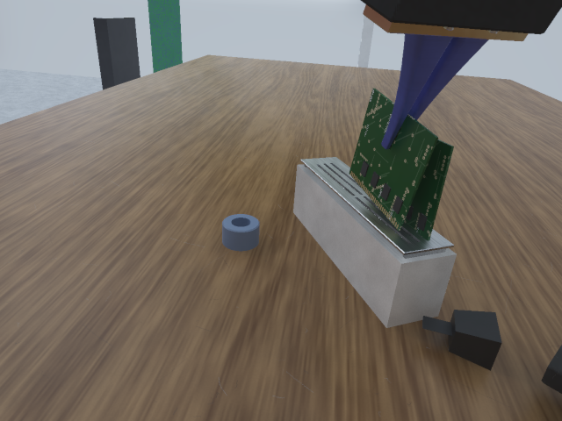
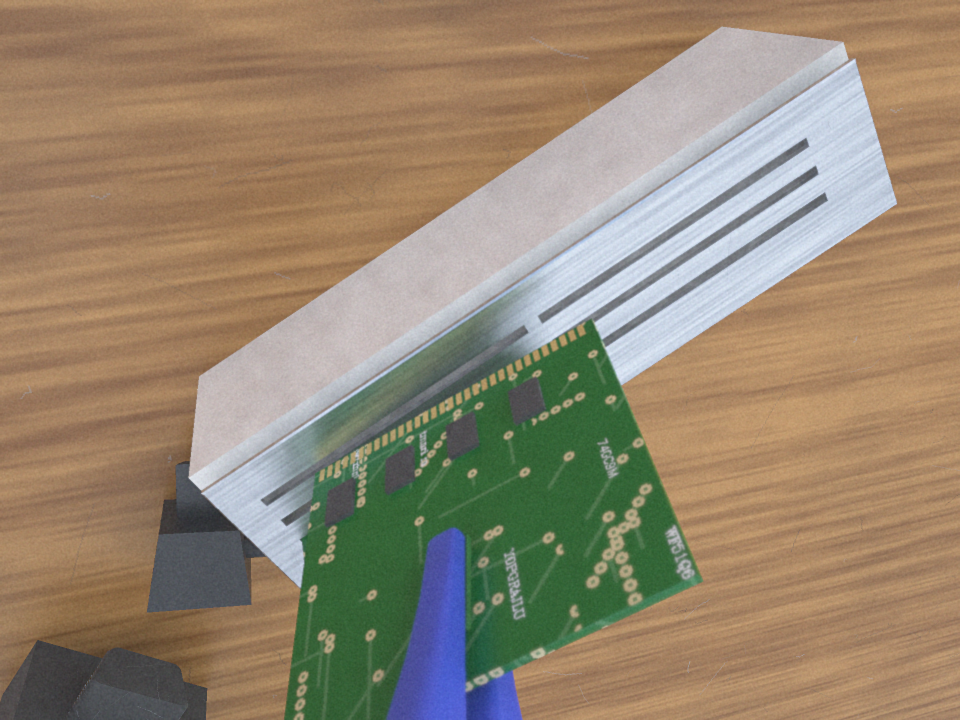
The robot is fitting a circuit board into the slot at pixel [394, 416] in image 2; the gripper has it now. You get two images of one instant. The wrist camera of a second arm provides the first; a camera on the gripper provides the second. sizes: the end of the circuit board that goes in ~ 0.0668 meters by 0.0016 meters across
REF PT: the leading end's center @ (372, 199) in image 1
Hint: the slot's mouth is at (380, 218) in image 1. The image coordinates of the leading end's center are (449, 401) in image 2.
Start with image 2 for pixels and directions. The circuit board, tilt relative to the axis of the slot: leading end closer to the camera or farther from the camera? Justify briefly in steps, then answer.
If it were straight, the circuit board would be seen about 31° from end-on
It's seen about 35° from end-on
Its back end leans 35 - 31 = 4° farther from the camera, so its leading end points closer to the camera
Answer: Closer

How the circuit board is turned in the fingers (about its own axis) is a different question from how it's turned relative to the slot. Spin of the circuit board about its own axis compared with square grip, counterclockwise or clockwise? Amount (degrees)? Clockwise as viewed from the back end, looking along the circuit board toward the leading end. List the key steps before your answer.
Across its leading end, its midline runs from (322, 472) to (587, 323)
Square in the fingers, that would run from (337, 485) to (575, 307)
So it's rolled about 8° clockwise
Answer: 8° clockwise

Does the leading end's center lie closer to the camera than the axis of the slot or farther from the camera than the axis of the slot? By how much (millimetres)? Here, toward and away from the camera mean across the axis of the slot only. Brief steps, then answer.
Image 2: leading end at (449, 401), slot at (394, 416)
Image 1: leading end at (372, 199), slot at (380, 218)
Let g be the gap along the axis, d the offset away from image 2's camera, and s the offset to the right in image 2
s ≈ 11.8 mm
In image 2 it looks 0.7 mm out along the axis: 0.51 g + 0.86 d - 0.06 s = 0.7
In image 1 it looks 11.4 mm out along the axis: 0.9 g + 0.17 d + 0.4 s = 11.4
Solving: g = 8.0 mm, d = -3.1 mm
Answer: 3.1 mm closer

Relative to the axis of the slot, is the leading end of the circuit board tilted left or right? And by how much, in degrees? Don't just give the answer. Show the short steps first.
Leading end at (449, 401)
50 mm back along its center line: (468, 590)
If it were straight, that would be at (523, 556)
The difference has a component of 64.0 px left
At about 6.63 px/mm, that's 64.0 / 6.63 = 9.7 mm
Its back end leans asin(9.7 / 50) = 11° that way, so its leading end points right
Answer: 11° right

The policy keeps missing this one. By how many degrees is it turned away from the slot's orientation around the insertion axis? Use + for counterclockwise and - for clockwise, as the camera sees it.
2°

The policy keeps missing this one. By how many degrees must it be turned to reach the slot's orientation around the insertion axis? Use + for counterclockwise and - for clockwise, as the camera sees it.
-2°

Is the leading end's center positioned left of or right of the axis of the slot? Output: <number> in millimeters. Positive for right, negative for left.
11.8

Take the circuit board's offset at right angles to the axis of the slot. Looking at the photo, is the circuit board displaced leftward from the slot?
No
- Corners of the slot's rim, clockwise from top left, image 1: (355, 197), (357, 197), (411, 242), (407, 243)
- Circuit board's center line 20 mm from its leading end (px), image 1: (380, 175)
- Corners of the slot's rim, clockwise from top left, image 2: (262, 498), (521, 326), (526, 334), (269, 505)
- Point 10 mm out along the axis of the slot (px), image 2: (402, 440)
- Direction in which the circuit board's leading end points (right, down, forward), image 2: [-0.09, -0.53, 0.84]
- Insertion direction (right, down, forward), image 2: [-0.26, -0.42, 0.87]
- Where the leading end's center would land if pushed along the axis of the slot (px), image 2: (441, 383)
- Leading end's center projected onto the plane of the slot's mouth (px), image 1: (370, 210)

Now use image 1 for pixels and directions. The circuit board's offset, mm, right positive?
-7.4 mm
